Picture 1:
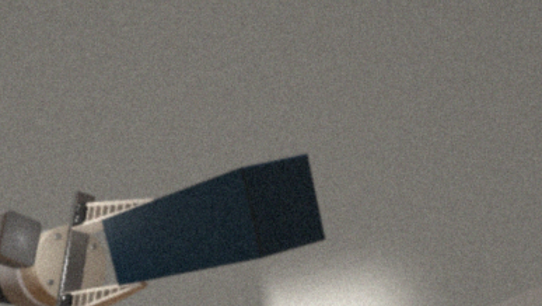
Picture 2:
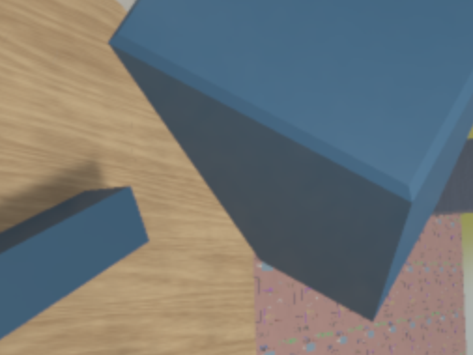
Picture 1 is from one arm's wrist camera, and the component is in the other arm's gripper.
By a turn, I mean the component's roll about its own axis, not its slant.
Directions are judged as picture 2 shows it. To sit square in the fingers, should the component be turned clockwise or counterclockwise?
Counterclockwise

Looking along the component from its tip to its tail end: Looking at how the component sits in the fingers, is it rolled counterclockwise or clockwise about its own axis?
Counterclockwise

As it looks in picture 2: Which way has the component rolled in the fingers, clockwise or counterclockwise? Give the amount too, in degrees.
Clockwise, 27°
